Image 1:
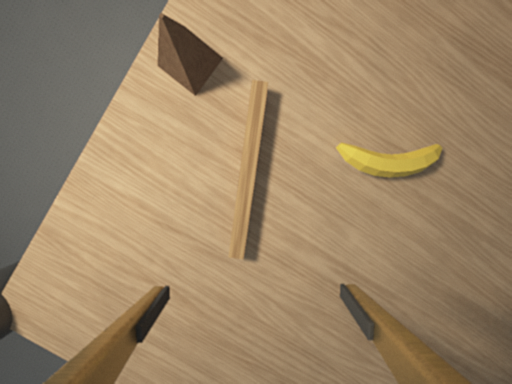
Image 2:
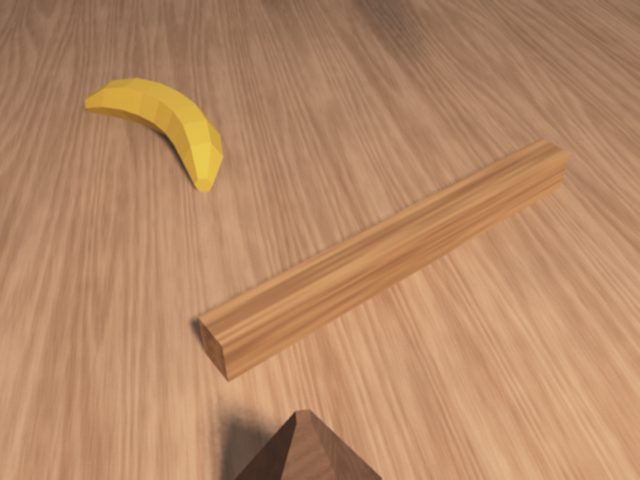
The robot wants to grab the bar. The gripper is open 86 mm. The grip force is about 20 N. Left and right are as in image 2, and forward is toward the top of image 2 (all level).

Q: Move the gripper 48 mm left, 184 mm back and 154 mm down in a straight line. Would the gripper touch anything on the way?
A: No.
